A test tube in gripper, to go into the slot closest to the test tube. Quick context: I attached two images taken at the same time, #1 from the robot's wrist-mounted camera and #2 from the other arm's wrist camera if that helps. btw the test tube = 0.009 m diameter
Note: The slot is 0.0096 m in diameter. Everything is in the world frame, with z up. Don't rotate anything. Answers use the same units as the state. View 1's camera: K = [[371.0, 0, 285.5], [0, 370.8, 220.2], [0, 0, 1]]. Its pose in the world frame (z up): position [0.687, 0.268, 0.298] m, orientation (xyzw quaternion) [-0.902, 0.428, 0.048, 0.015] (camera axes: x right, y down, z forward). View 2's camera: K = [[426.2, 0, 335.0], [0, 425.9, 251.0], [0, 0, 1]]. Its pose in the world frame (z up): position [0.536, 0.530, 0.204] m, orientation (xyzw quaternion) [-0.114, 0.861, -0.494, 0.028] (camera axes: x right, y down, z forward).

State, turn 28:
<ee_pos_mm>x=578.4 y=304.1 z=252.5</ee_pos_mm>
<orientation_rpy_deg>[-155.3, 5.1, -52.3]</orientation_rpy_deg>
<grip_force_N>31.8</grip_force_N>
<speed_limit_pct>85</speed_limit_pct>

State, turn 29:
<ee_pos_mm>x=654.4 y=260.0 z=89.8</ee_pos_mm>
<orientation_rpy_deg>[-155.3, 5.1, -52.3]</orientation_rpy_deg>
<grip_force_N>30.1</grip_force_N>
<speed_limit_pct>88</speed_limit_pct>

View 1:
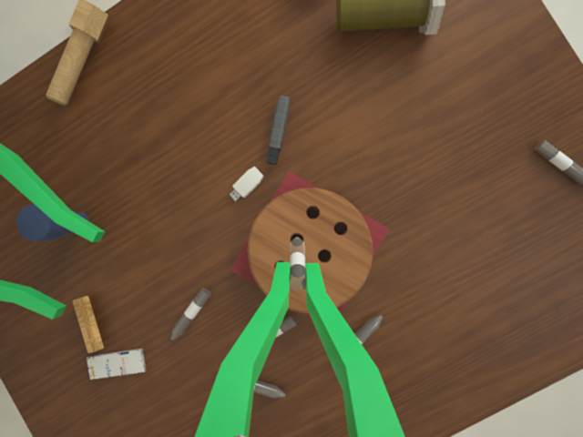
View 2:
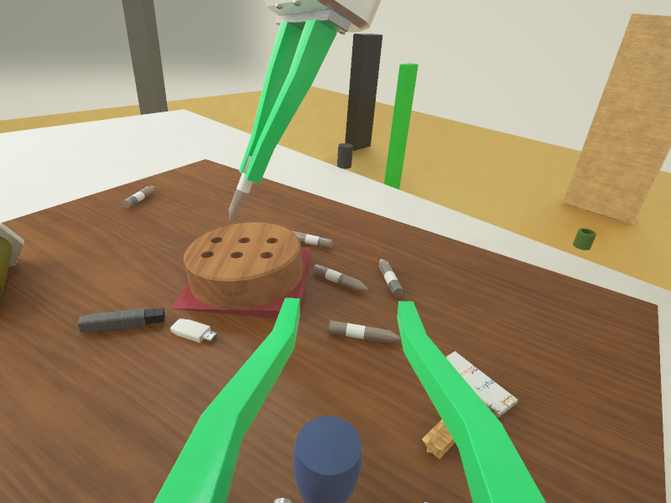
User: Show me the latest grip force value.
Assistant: 30.1 N
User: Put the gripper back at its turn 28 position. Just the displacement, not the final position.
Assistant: x=-76.0 y=44.1 z=162.7
